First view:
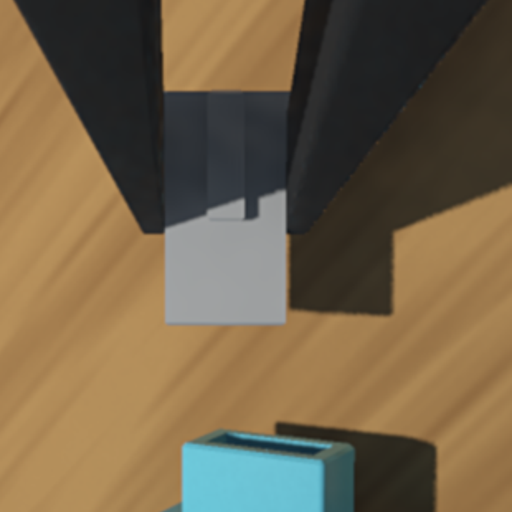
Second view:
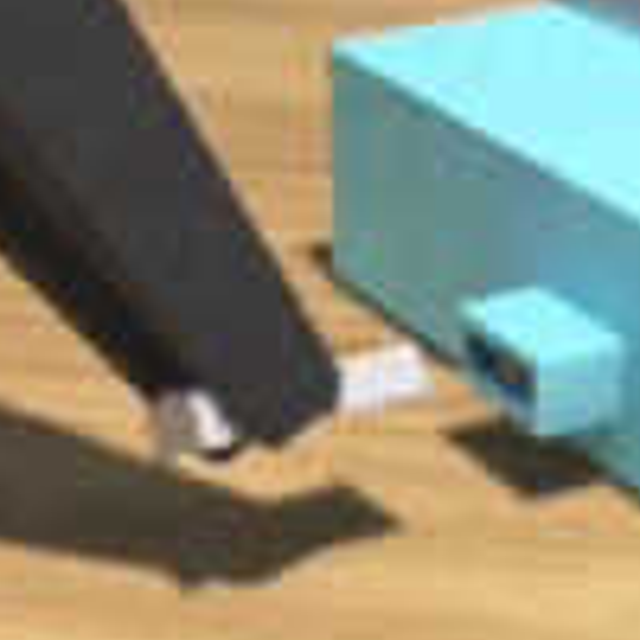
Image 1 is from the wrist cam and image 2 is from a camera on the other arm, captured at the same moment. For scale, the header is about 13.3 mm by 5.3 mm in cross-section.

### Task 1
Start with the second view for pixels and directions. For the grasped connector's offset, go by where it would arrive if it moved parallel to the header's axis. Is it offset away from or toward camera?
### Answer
Toward
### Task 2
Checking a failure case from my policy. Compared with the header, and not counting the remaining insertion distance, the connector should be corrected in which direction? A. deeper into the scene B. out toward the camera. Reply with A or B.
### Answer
A
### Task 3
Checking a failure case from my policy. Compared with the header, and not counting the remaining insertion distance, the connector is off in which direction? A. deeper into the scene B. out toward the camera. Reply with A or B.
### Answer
B
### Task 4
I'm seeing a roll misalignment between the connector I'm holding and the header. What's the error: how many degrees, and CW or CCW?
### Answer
29° CCW
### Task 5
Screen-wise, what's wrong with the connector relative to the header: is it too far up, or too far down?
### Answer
It's too far up on the screen.
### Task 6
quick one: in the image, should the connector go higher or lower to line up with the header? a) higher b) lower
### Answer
b
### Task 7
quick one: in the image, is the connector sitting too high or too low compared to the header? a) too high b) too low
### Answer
a
